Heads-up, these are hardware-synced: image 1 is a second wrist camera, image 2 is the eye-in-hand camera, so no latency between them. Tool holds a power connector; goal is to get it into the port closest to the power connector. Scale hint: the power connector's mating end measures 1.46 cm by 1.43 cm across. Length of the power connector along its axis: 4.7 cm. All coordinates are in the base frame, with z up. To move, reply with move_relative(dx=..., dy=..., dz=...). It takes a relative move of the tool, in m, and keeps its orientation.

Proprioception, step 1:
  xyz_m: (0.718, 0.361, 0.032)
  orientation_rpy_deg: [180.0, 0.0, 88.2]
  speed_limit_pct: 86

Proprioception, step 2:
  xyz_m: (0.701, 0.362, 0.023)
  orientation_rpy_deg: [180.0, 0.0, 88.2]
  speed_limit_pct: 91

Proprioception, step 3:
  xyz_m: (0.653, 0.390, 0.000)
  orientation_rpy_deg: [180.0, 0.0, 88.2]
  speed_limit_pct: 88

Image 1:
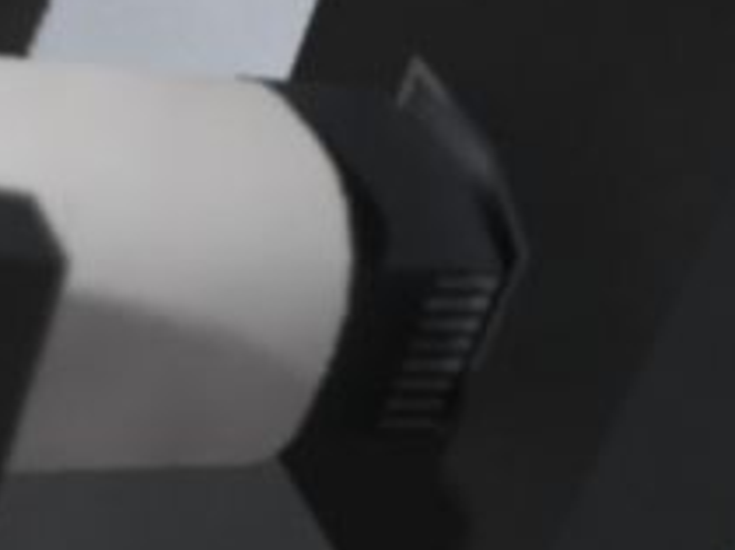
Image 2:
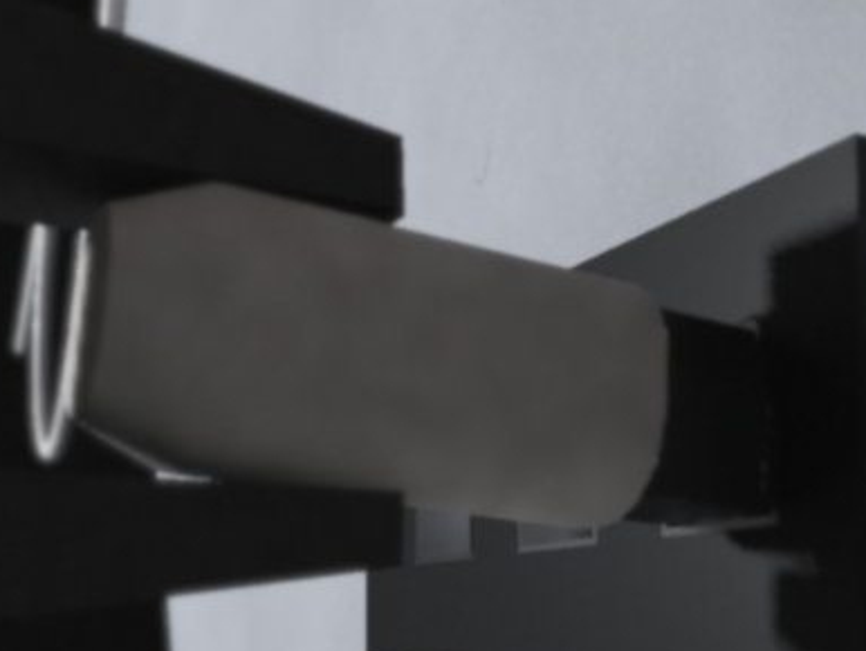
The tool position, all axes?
(0.653, 0.390, 0.000)
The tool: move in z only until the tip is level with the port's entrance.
move_relative(dx=0.000, dy=0.000, dz=-0.001)
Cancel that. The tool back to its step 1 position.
move_relative(dx=0.065, dy=-0.029, dz=0.032)
